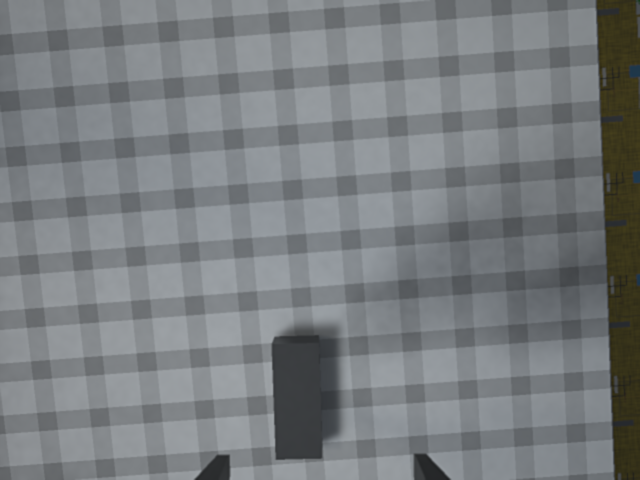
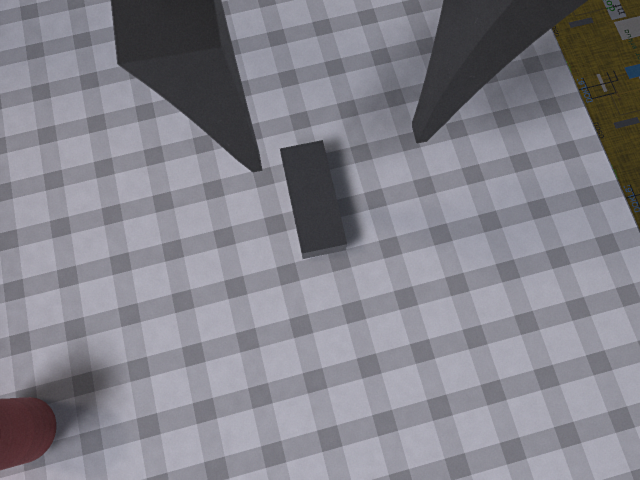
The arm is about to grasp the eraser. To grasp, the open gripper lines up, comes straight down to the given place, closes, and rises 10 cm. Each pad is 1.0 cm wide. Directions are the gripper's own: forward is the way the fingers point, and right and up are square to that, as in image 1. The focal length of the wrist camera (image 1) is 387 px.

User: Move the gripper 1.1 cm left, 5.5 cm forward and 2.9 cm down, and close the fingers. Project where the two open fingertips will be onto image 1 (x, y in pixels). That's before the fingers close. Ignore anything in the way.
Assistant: (235, 451) and (364, 451)

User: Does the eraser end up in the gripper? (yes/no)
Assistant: yes
